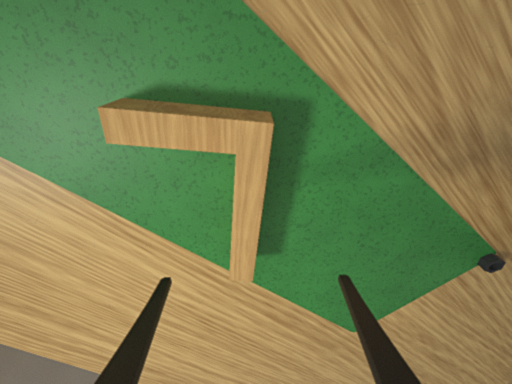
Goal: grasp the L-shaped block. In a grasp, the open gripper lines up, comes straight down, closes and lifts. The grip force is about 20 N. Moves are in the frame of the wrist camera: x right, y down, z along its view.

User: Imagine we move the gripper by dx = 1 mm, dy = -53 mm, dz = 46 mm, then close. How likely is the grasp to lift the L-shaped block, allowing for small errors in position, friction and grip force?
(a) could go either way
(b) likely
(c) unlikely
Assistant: b

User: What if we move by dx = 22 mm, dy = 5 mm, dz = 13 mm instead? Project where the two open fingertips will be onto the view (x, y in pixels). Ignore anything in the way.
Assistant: [212, 279] and [365, 277]
